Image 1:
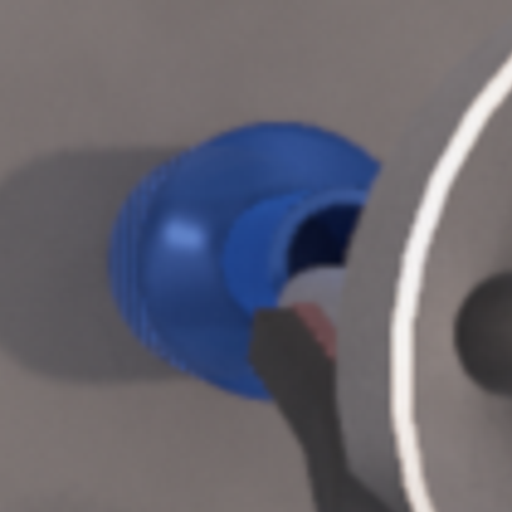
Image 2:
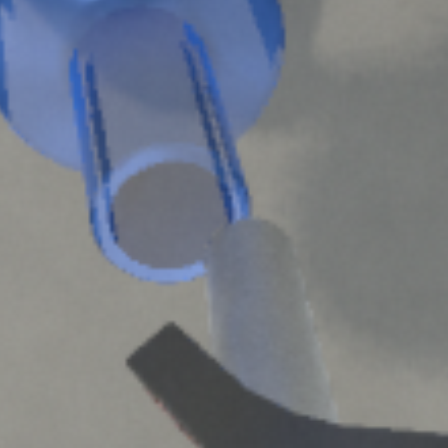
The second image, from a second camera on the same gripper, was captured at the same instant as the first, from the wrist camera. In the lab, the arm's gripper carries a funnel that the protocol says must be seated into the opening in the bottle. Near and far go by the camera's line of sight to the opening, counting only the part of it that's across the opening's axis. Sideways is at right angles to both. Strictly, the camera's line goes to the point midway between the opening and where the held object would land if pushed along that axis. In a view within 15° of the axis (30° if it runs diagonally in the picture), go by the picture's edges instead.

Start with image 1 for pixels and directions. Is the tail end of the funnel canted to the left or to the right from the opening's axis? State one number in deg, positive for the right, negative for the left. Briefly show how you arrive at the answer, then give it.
Tip at (320, 313)
30 mm back along its center line: (423, 324)
If it were straight, that would be at (385, 322)
The difference has a component of 38.8 px to the right
At about 10.55 px/mm, that's 38.8 / 10.55 = 3.7 mm
Its tail end leans asin(3.7 / 30) = 7° that way, so its tip points to the left
=> 7
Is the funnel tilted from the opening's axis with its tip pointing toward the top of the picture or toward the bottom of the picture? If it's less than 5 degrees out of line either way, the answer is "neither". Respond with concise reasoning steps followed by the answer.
Tip at (320, 313)
30 mm back along its center line: (423, 324)
If it were straight, that would be at (385, 322)
The difference has a component of 2.1 px toward the bottom of the picture
At about 10.43 px/mm, that's 2.1 / 10.43 = 0.2 mm
Its tail end leans asin(0.2 / 30) = 0° that way
=> neither
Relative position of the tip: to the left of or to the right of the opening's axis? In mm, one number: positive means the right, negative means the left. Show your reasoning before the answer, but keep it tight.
Tip at (320, 313), opening at (345, 261)
Gap along the axis ≈ 9.1 mm
Pushed straight in, it lands at (304, 310)
Its miss has a component of 41.4 px to the left
Scale that way ≈ 8.48 px/mm
Offset = 41.4 / 8.48 = 4.9 mm
=> -4.9
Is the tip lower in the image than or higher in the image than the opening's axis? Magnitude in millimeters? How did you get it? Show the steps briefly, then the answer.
Tip at (320, 313), opening at (345, 261)
Gap along the axis ≈ 9.1 mm
Pushed straight in, it lands at (304, 310)
Its miss has a component of 49.4 px toward the bottom of the picture
Scale that way ≈ 8.4 px/mm
Offset = 49.4 / 8.4 = 5.9 mm
=> lower, 5.9 mm
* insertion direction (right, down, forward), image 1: [0.04, 0.02, 1.00]
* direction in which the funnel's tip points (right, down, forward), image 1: [-0.08, 0.01, 1.00]
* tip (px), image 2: (249, 259)
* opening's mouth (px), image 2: (171, 216)
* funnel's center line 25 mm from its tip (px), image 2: (269, 379)
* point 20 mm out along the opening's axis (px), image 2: (192, 318)
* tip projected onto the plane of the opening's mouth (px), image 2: (238, 215)
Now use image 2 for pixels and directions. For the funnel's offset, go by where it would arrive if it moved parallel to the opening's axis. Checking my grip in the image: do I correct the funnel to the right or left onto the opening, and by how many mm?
Left, 7.4 mm
